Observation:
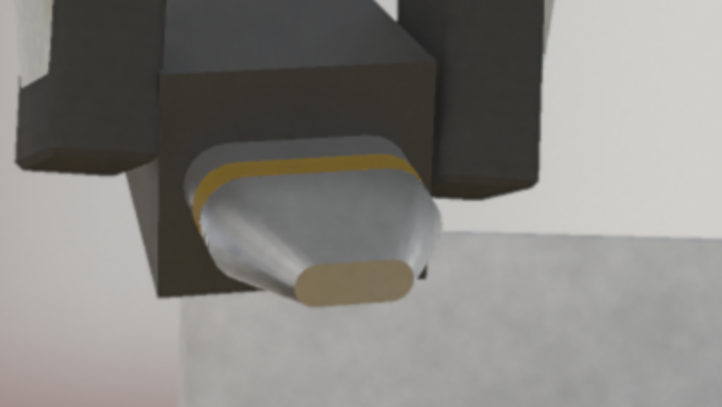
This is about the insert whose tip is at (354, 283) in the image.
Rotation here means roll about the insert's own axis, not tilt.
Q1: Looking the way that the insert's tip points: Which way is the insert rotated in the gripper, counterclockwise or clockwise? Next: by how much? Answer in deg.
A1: clockwise, 8 degrees

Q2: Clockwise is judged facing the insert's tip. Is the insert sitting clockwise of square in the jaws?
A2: no

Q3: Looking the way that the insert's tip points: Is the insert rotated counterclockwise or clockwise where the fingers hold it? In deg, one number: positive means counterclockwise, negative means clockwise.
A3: -8
